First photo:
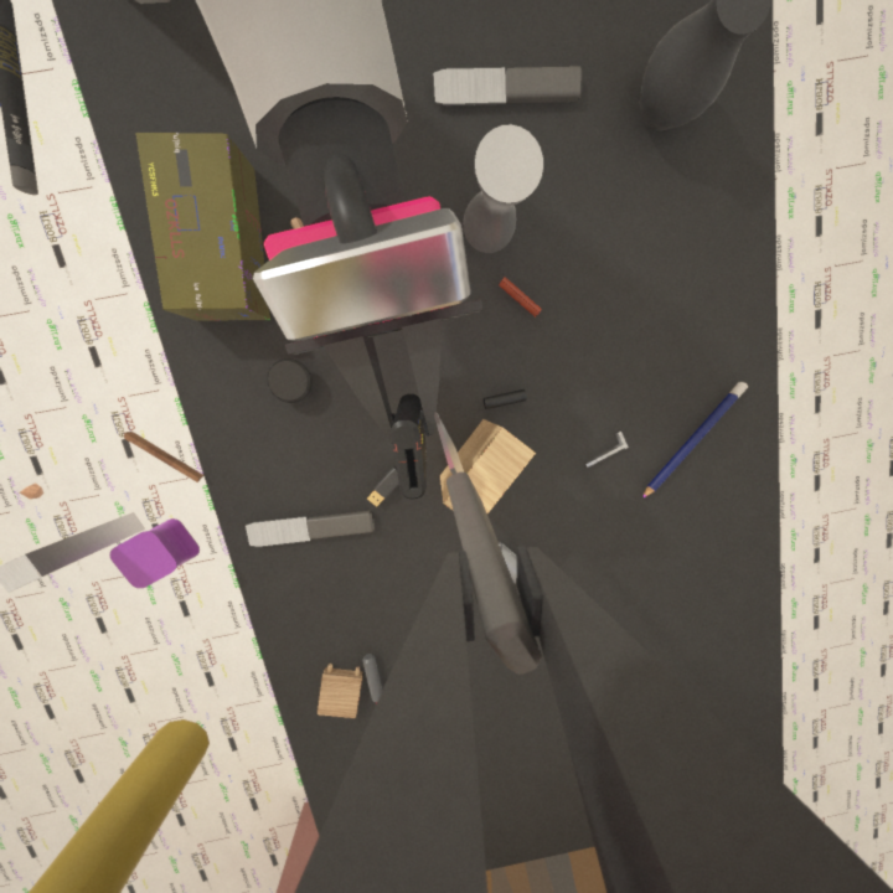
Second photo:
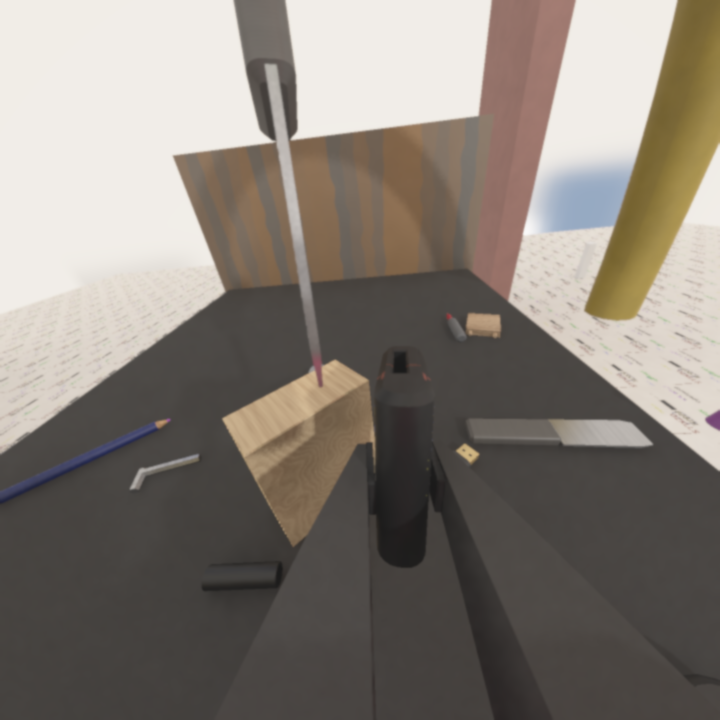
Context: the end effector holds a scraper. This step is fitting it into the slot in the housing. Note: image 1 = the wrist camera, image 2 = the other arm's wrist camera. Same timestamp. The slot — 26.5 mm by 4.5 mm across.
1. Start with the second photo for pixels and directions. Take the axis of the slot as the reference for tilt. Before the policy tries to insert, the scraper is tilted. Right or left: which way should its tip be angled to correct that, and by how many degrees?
Left, 5 degrees

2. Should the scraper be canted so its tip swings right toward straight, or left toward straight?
Left

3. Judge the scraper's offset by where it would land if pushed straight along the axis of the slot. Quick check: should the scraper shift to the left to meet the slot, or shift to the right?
It should shift to the right.

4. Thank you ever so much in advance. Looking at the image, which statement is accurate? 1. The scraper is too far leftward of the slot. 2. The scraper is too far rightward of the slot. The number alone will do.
1

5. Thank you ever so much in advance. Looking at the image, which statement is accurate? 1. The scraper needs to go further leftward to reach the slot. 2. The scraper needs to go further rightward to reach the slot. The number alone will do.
2

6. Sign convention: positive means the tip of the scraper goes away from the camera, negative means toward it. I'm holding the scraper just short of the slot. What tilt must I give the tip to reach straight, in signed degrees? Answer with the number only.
5

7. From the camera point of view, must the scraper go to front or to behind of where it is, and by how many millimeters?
To behind, 24 mm

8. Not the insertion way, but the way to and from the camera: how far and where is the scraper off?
24 mm too close to the camera
